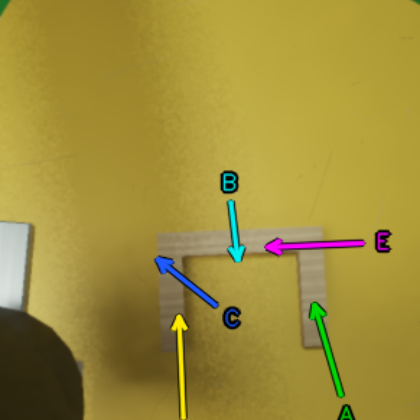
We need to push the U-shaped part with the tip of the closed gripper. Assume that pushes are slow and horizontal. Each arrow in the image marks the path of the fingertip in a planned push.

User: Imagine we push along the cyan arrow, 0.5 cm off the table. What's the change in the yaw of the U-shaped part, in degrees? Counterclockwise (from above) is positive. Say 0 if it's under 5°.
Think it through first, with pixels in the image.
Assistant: The push goes from (230, 202) to (237, 259).
In the image, it goes mostly down.
The center of mass is at (240, 274).
The push's line passes through the center of mass.
Pushing down, through the center of mass, slides it with almost no turn.
Answer: 0
